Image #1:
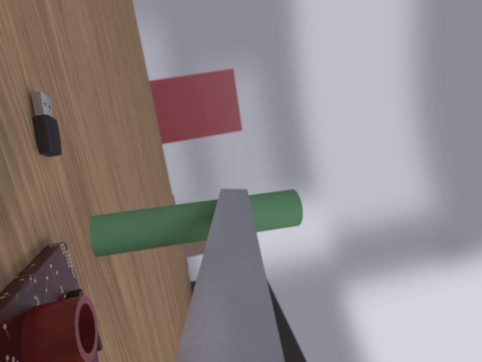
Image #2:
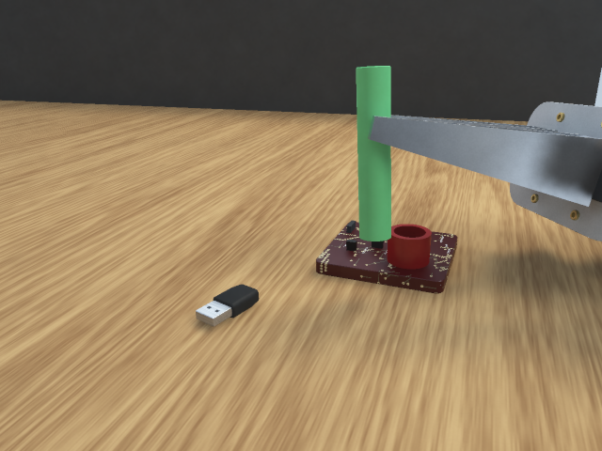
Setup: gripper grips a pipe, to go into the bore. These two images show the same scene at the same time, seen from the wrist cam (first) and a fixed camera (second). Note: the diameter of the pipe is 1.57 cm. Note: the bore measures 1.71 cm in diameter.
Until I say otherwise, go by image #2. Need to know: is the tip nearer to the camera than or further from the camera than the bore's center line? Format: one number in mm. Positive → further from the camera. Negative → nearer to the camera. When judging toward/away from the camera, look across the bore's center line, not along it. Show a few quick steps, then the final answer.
Image #2: tip at [375, 236], bore at [409, 231]
Image #1: tip at [94, 236], bore at [87, 327]
Let g be the gap along the axis, d the offset away from image #2's camera, and s the offset to the right in image #2
s ≈ -17.4 mm
In image #2 it looks -3.7 mm out along the axis: 0.93 g + 0.37 d + 0.01 s = -3.7
In image #1 it looks -31.5 mm across the axis (down is positive): 0.75 d + 0.66 s = -31.5
Solving: g = 6.8 mm, d = -26.7 mm
So: -26.7

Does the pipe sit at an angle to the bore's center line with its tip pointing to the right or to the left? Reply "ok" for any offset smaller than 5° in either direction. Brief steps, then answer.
Tip at [375, 236]
50 mm back along its center line: [374, 135]
If it were straight, that would be at [379, 136]
The difference has a component of 5.6 px to the left
At about 2.17 px/mm, that's 5.6 / 2.17 = 2.6 mm
Its back end leans asin(2.6 / 50) = 3° that way, so its tip points to the right
So: ok

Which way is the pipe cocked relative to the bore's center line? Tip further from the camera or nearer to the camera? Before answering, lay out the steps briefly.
If it were straight, the pipe would be seen about 68° from end-on
It's seen about 73° from end-on
Its back end leans 73 - 68 = 5° further from the camera, so its tip points nearer to the camera
So: nearer
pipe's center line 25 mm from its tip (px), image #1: [162, 226]
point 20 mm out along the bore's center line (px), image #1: [143, 314]
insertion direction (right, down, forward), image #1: [-0.97, 0.18, -0.13]
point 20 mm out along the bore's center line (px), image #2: [411, 196]
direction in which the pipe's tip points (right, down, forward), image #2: [0.05, 0.97, 0.25]
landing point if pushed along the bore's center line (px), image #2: [374, 249]
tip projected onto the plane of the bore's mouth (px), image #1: [75, 239]

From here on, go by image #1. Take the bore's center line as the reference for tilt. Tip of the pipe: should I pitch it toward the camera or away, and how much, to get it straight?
Away, 5°

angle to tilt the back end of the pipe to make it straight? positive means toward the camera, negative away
+5°

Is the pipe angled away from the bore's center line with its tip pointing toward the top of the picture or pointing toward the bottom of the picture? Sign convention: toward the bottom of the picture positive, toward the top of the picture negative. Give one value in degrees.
-3

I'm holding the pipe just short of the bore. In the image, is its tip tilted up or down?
Up
